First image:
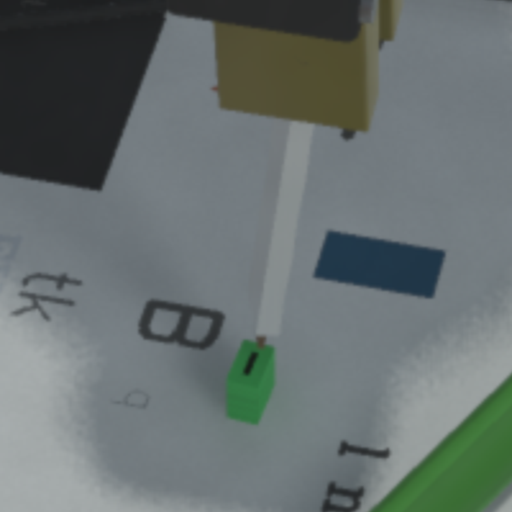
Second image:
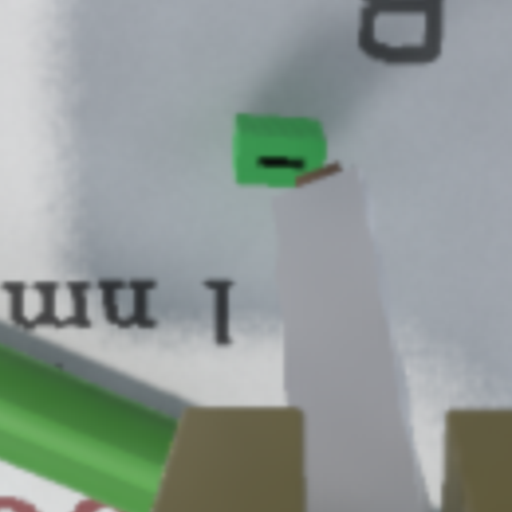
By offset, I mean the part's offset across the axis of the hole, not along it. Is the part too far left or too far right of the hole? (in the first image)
right

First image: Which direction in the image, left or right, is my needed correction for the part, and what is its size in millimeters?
Left, 1.2 mm

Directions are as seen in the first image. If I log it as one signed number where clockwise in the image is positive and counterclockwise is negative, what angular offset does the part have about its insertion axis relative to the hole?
-27°

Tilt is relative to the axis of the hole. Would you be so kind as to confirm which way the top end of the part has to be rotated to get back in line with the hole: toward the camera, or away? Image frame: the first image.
Away

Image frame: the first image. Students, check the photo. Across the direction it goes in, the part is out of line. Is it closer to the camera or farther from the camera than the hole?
Farther

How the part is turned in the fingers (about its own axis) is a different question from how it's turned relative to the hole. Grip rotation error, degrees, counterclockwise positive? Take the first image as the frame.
+21°

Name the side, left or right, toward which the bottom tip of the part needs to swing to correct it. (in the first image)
right

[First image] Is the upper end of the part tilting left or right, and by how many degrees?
Right, 6 degrees
